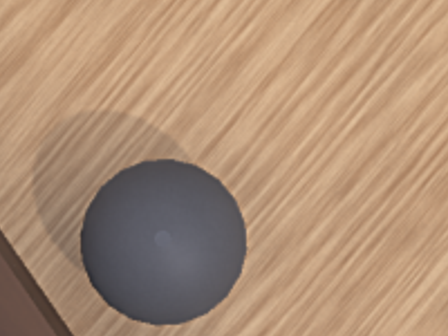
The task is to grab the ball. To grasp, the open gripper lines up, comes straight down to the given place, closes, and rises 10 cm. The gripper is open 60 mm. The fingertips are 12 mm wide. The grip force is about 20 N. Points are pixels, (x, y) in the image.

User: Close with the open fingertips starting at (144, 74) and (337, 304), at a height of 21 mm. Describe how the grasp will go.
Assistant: It slips out as the fingers close.
